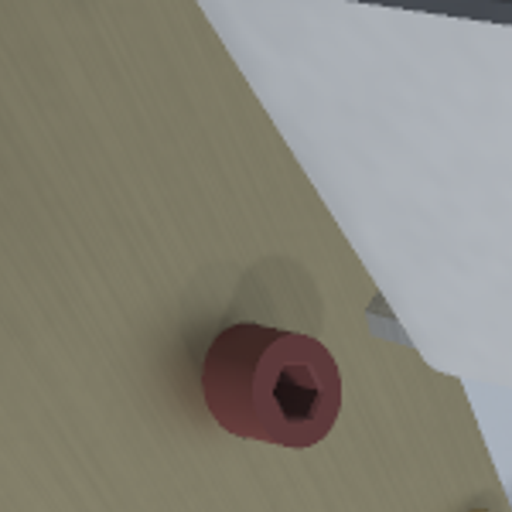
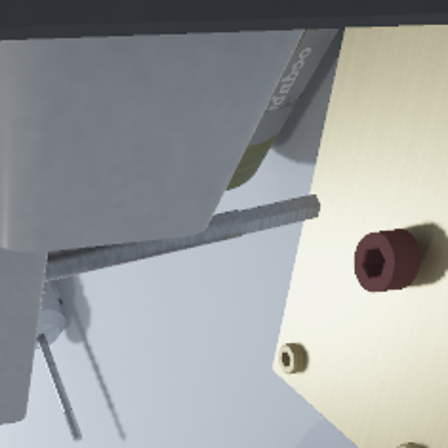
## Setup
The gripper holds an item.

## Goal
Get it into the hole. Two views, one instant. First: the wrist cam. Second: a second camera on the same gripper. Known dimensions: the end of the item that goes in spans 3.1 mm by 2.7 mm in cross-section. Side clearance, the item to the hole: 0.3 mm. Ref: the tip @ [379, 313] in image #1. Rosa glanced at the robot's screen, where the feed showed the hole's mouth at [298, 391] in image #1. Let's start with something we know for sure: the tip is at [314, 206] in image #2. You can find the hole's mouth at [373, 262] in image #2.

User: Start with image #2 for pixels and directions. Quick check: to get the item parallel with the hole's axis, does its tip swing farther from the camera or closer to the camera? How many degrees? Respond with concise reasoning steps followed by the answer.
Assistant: If it were straight, the item would be seen about 54° from end-on
It's seen about 57° from end-on
Its tail end leans 57 - 54 = 3° farther from the camera, so its tip points closer to the camera
So: farther, 3 deg

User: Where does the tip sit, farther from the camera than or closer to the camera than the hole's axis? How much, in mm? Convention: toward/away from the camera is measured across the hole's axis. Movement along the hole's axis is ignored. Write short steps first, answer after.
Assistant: Image #2: tip at [314, 206], hole at [373, 262]
Image #1: tip at [379, 313], hole at [298, 391]
Let g be the gap along the axis, d the offset away from image #2's camera, and s the offset downward in image #2
s ≈ -7.6 mm
In image #2 it looks 5.8 mm out along the axis: 0.78 g + 0.63 d + 0.03 s = 5.8
In image #1 it looks -5.7 mm across the axis (down is positive): 0.92 d + 0.39 s = -5.7
Solving: g = 10.1 mm, d = -3.0 mm
So: closer, 3.0 mm

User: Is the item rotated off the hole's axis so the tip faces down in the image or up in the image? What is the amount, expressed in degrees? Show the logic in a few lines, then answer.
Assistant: Tip at [314, 206]
30 mm back along its center line: [74, 260]
If it were straight, that would be at [74, 235]
The difference has a component of 24.4 px down in the image
At about 9.45 px/mm, that's 24.4 / 9.45 = 2.6 mm
Its tail end leans asin(2.6 / 30) = 5° that way, so its tip points up in the image
So: up, 5 deg

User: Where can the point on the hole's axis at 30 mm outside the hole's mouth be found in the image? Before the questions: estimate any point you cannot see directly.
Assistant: [154, 294]

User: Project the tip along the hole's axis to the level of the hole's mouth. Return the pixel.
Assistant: [387, 197]

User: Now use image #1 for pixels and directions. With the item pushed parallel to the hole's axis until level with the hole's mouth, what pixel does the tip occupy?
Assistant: [236, 283]
